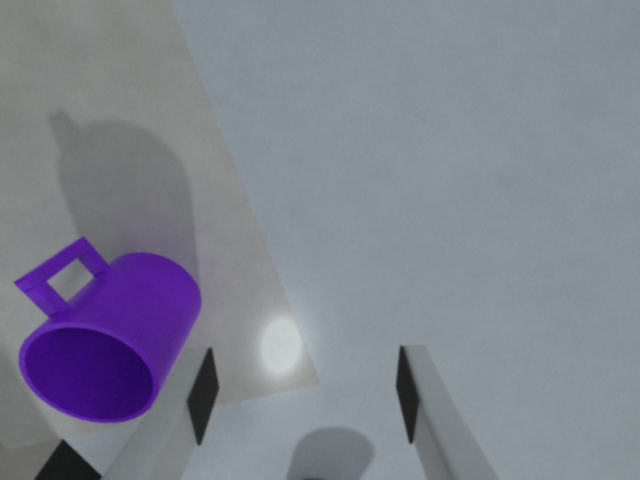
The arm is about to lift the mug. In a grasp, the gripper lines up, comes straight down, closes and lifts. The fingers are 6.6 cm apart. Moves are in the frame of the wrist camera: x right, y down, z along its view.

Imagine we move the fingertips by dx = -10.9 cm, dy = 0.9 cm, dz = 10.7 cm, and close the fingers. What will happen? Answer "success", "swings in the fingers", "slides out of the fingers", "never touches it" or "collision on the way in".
success

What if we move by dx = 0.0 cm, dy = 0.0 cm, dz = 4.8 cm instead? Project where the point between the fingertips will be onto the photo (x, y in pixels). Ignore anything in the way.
(310, 332)

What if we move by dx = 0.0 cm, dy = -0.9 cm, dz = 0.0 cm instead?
(306, 340)

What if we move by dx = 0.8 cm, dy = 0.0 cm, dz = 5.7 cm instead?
(325, 328)

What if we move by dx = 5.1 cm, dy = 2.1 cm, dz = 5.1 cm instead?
(410, 372)
